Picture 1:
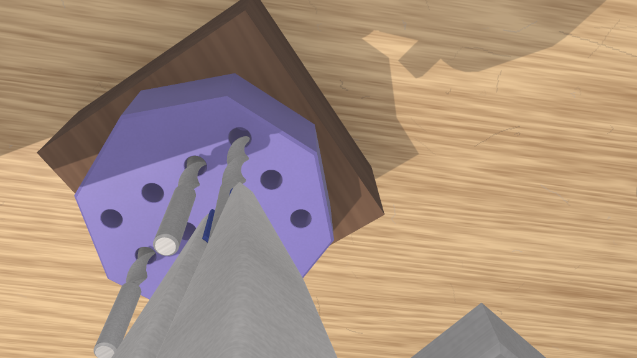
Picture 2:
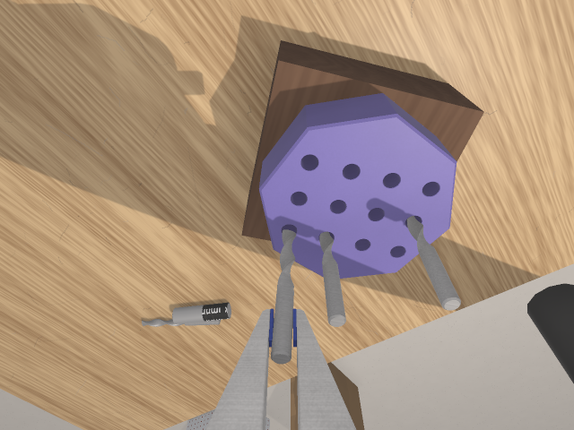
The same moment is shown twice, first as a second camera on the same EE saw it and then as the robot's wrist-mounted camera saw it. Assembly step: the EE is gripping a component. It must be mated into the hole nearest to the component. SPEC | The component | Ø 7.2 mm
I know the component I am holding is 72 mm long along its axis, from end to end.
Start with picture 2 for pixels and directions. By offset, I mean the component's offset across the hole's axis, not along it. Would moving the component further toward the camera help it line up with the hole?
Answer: No
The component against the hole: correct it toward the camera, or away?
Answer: away
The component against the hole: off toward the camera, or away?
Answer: toward the camera
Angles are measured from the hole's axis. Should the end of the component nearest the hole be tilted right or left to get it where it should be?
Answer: left
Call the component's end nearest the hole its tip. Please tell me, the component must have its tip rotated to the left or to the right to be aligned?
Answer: To the left.
